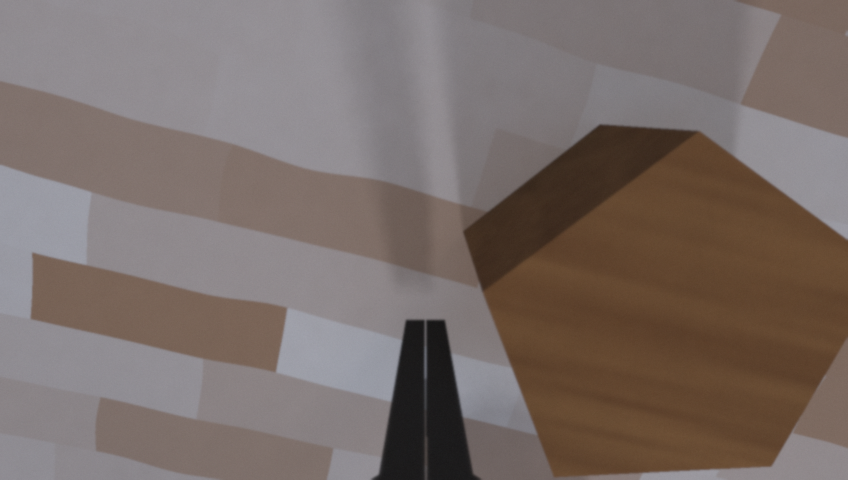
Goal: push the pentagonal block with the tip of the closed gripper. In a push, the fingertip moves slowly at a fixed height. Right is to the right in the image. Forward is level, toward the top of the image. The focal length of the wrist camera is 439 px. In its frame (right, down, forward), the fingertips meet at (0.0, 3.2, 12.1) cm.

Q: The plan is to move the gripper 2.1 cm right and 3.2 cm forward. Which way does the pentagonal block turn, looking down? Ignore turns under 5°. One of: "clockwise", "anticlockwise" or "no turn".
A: clockwise

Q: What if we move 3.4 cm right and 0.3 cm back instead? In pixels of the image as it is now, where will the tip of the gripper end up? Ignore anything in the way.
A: (546, 365)
